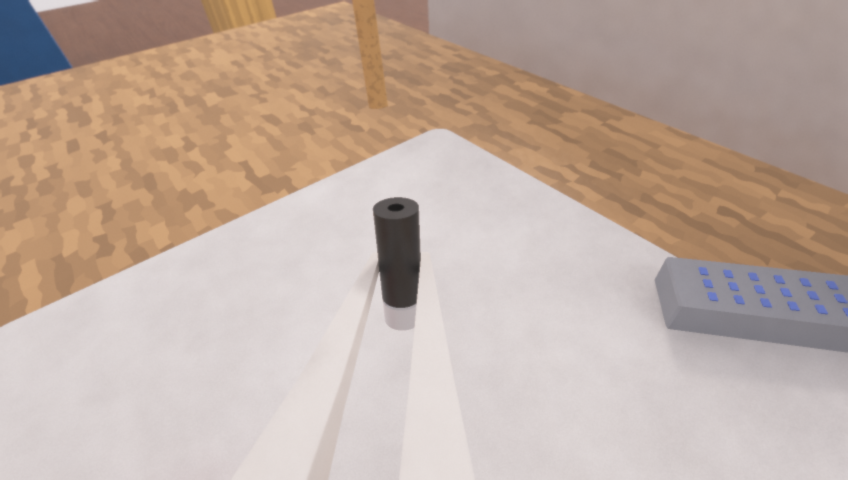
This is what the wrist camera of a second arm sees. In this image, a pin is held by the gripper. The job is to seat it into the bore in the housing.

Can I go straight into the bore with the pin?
Not yet. Swing the pin's back end 3.5° to the right, pivoting on its leading end. Move the pin 2.6 mm to the right and 2.4 mm away from the viewer. Then push it straight in.
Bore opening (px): (395,207)
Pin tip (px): (378,106)
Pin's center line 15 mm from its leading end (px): (368,39)
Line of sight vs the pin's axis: 76.0°
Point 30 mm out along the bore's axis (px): (388,102)
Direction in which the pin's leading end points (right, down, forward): [0.08, 0.83, 0.55]
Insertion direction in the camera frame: [0.02, 0.84, 0.55]
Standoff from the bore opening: 29.7 mm
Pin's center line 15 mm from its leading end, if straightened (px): (372,38)
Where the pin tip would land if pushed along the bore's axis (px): (387,212)
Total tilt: 3.5°
